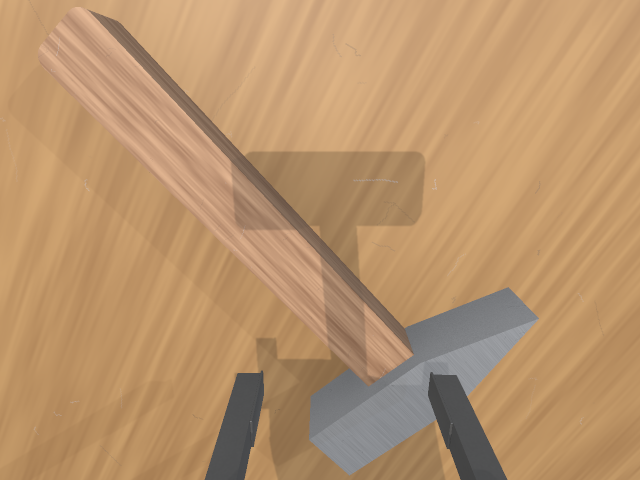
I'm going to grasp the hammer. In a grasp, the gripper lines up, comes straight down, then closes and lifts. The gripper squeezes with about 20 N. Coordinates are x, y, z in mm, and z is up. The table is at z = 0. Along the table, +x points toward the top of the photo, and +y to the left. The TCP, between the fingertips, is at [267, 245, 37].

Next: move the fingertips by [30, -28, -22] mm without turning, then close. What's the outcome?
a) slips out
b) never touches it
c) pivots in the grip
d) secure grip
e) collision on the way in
e

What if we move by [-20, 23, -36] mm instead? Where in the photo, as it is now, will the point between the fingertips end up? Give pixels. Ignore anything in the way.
[292, 367]

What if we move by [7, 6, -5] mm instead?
[331, 358]

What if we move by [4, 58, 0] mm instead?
[190, 374]

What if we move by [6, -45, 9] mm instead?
[476, 385]

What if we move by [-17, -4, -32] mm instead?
[350, 368]
